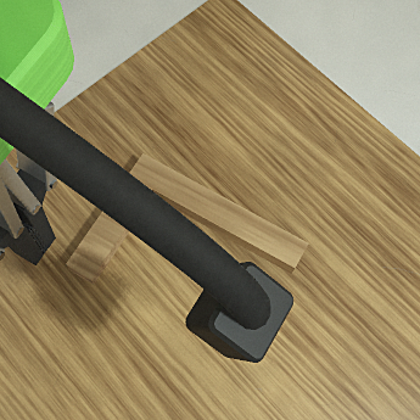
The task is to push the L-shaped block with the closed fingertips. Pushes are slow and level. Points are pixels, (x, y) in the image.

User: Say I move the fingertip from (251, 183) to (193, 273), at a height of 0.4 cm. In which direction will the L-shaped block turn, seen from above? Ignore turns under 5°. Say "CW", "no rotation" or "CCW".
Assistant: CW
